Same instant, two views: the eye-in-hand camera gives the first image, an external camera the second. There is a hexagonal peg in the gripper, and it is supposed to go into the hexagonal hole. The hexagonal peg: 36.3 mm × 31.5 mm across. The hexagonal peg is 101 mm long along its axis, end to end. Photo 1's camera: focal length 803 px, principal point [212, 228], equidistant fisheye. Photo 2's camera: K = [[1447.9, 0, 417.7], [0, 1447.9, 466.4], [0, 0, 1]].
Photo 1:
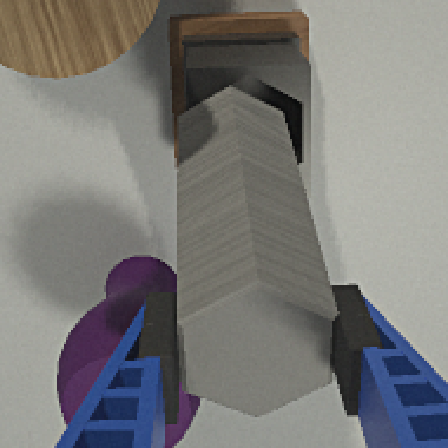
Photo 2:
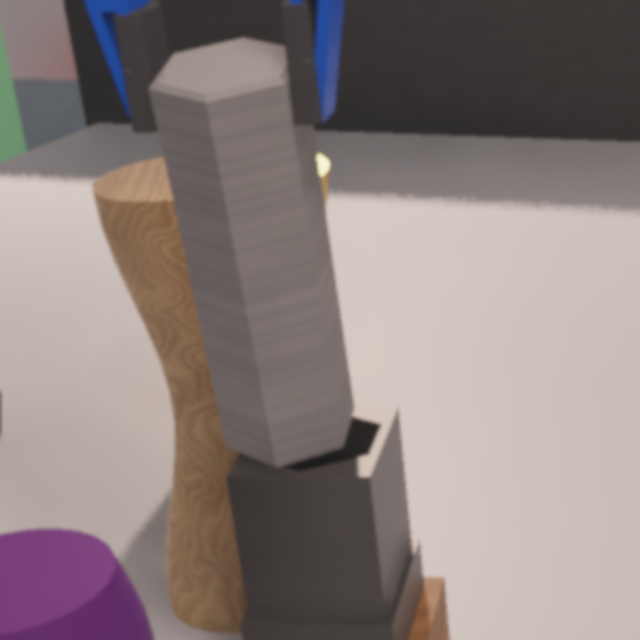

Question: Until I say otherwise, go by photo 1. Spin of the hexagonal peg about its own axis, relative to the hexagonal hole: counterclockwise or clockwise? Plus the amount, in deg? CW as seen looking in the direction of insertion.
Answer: 0.0°
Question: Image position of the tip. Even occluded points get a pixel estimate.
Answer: [231, 139]
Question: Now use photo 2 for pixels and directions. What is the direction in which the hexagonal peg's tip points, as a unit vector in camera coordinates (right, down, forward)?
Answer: [0.10, 0.80, 0.59]
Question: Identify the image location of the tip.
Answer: [292, 430]
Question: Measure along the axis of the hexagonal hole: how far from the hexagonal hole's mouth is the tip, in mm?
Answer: 3 mm
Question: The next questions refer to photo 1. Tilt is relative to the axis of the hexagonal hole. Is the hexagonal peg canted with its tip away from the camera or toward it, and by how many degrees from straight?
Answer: Tip toward the camera, 9.9°
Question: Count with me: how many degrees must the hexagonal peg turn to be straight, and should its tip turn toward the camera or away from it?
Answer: 9.9 degrees, away from the camera.
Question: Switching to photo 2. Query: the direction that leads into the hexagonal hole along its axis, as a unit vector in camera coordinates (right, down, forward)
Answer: [0.08, 0.89, 0.44]
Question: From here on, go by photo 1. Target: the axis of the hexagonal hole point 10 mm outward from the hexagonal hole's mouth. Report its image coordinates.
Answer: [252, 143]
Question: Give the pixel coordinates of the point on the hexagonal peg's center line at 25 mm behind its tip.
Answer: [235, 177]
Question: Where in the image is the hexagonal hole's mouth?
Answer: [250, 134]
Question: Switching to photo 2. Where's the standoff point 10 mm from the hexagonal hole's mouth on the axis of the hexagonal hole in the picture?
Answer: [311, 405]
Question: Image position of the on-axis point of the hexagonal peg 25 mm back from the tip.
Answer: [277, 351]
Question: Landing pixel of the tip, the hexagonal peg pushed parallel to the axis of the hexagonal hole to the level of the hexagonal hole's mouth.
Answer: [293, 440]
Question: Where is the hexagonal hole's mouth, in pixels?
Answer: [315, 439]
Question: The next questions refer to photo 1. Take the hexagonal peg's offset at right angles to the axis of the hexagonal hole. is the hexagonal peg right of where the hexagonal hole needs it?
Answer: no
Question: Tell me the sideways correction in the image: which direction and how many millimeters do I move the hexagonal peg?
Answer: Right, 6 mm
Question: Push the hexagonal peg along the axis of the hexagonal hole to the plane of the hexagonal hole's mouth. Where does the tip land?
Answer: [230, 137]
